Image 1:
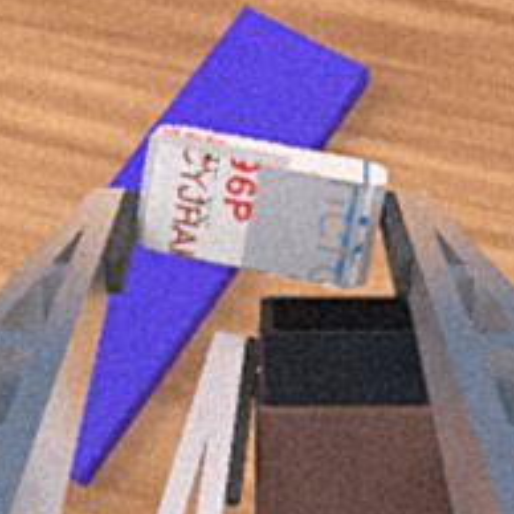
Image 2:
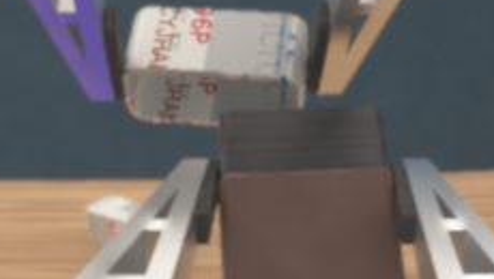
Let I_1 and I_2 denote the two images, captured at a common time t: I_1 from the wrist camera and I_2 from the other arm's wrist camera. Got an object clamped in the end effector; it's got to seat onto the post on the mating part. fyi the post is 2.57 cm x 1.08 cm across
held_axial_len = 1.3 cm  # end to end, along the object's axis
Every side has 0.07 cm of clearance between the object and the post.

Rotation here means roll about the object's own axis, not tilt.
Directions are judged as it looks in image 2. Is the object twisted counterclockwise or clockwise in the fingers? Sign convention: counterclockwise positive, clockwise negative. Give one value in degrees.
+5

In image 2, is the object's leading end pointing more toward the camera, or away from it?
toward
